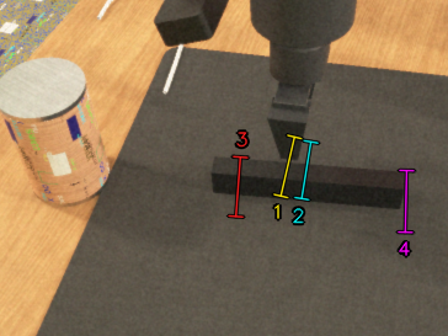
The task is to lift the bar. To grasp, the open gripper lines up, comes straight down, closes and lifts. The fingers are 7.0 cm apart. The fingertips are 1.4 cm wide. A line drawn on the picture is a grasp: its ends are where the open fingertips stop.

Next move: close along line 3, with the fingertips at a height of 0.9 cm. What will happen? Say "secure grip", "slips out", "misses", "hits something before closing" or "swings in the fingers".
secure grip
